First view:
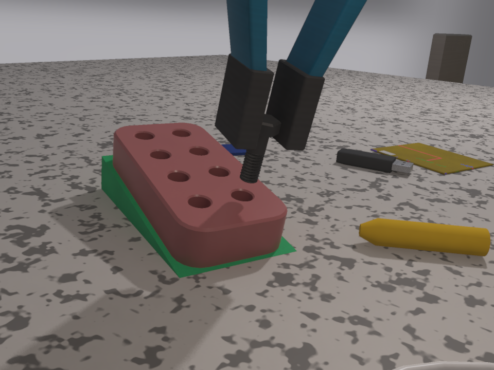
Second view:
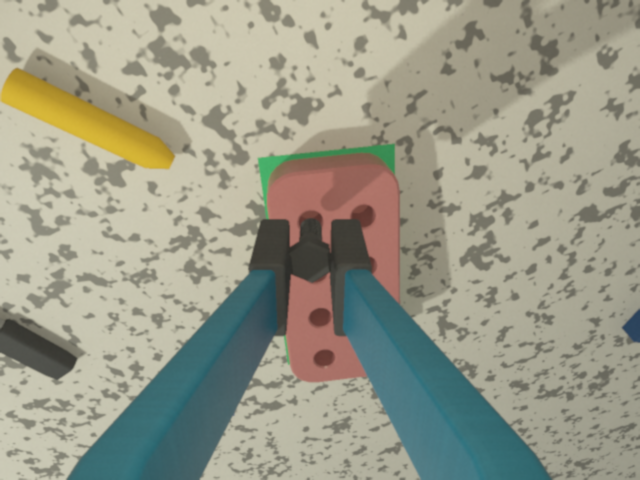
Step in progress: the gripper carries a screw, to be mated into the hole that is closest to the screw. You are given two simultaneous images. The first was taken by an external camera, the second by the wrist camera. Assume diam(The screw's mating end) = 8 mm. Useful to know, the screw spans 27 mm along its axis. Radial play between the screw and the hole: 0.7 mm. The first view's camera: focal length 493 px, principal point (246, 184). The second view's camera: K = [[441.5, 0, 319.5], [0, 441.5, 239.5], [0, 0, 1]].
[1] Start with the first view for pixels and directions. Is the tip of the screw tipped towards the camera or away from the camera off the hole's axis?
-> towards
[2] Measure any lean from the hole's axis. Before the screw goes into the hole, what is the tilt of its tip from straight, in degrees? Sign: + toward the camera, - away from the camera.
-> +2°
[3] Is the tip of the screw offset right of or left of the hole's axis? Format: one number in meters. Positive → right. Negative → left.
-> 0.0015
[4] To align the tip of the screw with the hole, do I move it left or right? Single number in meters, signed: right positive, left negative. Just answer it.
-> -0.0015
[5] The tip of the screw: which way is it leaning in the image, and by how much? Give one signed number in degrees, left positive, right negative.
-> 4°
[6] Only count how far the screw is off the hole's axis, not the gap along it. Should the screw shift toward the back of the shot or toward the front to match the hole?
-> Toward the back
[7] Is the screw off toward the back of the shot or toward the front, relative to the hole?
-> Toward the front
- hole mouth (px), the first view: (242, 194)
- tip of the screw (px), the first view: (248, 179)
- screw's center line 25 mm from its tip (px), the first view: (262, 123)
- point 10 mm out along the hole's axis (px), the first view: (245, 174)
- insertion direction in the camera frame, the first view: [-0.15, 0.87, 0.47]
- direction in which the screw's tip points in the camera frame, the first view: [-0.22, 0.87, 0.44]
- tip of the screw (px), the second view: (310, 227)
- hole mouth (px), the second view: (311, 222)
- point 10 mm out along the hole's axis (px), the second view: (313, 233)
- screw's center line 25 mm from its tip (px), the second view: (310, 260)
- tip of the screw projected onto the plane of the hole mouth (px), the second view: (309, 218)
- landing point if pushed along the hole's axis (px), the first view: (245, 196)
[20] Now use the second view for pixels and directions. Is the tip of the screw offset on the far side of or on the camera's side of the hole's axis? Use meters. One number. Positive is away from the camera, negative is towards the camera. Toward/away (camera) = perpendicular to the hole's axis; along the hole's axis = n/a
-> -0.0018
